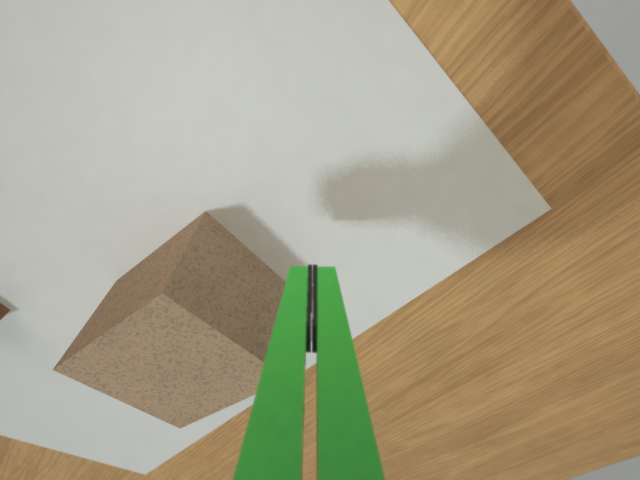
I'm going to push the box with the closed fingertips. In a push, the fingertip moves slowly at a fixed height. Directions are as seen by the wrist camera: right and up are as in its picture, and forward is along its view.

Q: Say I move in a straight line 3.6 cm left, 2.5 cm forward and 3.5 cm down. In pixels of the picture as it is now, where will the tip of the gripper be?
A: [231, 352]

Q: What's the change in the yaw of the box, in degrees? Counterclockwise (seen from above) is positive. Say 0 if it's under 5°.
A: -18
